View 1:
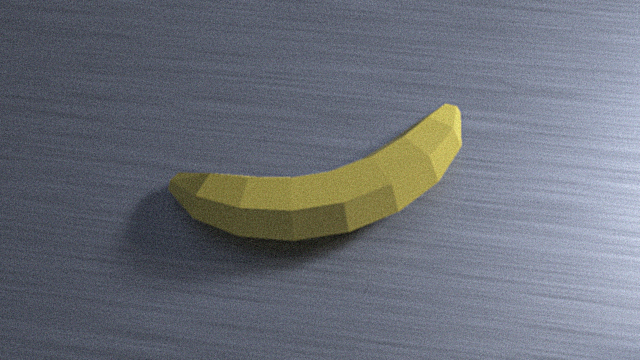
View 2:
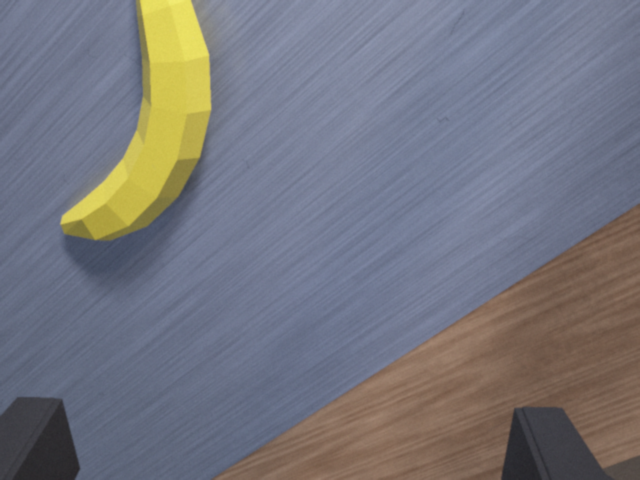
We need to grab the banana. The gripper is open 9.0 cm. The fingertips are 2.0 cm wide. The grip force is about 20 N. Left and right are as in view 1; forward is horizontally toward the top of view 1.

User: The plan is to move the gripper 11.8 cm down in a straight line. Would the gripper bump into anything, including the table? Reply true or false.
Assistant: false
